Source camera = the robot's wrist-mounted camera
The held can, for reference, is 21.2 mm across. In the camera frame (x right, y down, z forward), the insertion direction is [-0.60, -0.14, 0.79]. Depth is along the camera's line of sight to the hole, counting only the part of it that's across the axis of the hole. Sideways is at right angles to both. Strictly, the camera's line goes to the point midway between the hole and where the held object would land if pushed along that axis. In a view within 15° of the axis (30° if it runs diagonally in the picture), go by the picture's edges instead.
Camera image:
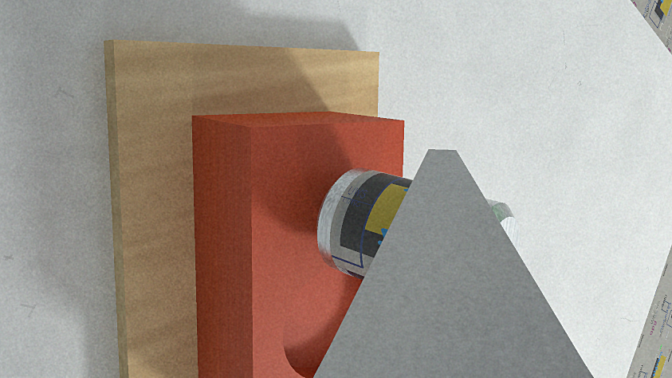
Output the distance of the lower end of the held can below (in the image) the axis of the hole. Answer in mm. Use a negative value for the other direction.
-21
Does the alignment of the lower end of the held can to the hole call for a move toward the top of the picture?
no
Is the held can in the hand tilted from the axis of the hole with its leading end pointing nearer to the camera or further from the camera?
nearer
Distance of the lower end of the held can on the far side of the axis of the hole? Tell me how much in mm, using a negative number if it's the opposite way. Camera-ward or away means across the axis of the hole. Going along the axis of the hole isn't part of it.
-15
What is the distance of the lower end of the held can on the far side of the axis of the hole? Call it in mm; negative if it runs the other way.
-15
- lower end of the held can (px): (344, 216)
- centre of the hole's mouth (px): (335, 322)
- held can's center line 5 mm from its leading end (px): (363, 222)
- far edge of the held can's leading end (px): (363, 229)
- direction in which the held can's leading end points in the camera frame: [-0.80, -0.19, 0.57]
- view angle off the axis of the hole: 41°
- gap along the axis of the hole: 5 mm
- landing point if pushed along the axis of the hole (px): (329, 210)
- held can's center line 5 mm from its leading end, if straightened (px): (358, 221)
